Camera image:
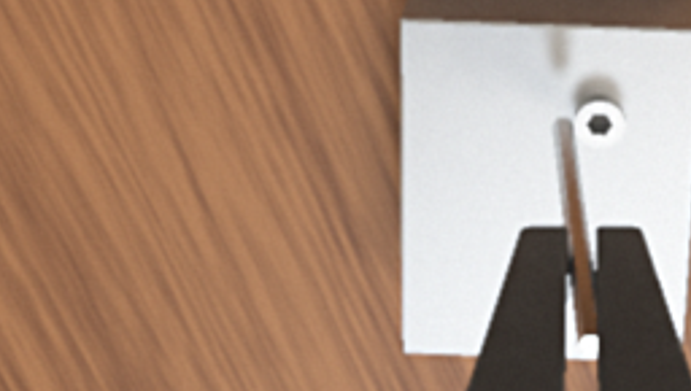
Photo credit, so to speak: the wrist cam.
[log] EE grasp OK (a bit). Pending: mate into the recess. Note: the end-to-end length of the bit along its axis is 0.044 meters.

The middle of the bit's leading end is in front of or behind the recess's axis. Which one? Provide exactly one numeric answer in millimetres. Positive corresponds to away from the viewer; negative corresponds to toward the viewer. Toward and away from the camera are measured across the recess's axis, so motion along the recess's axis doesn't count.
-1

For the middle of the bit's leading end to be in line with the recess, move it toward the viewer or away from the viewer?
Away

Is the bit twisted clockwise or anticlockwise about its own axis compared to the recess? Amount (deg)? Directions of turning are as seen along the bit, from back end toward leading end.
Hard to tell from this view: somewhere between 25 degrees clockwise and 7 degrees anticlockwise. I'd look again from closer, or from another side.

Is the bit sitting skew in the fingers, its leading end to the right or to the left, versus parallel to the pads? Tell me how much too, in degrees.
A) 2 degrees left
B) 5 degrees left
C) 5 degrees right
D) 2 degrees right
B

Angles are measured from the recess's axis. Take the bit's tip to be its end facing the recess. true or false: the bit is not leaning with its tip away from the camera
true

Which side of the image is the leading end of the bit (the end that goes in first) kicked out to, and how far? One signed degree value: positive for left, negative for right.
5°

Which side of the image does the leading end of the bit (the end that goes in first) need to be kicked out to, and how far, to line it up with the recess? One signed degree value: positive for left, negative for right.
-5°

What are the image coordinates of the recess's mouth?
(599, 125)

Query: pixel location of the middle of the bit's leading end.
(562, 124)

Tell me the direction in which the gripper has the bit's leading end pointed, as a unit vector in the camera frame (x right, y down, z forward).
[-0.09, -0.49, 0.87]

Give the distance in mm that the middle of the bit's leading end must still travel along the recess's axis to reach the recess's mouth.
3 mm

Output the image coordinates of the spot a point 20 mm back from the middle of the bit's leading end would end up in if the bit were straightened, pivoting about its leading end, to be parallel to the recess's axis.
(560, 190)

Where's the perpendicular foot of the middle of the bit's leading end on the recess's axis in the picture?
(599, 133)

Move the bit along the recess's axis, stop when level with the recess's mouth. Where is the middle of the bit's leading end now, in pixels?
(562, 116)

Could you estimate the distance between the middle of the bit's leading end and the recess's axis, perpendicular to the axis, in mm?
6
